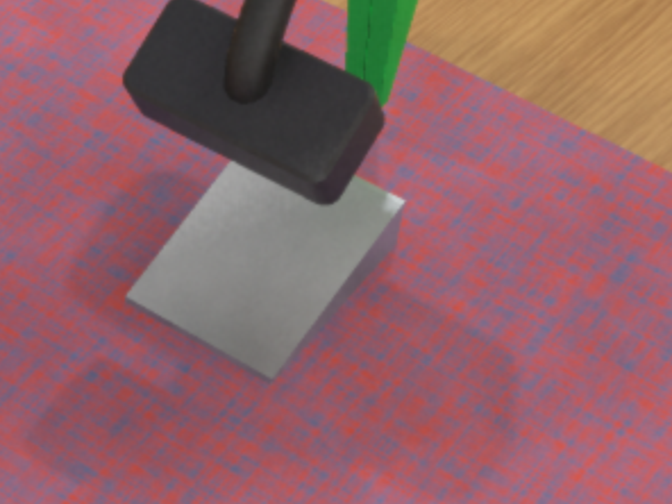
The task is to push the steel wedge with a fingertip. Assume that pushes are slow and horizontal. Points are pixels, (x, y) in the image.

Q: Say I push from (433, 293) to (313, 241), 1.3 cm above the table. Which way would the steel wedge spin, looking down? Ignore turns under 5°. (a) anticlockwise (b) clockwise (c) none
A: c

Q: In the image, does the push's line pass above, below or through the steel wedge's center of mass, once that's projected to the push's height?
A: Through it

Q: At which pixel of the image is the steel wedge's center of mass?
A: (279, 241)
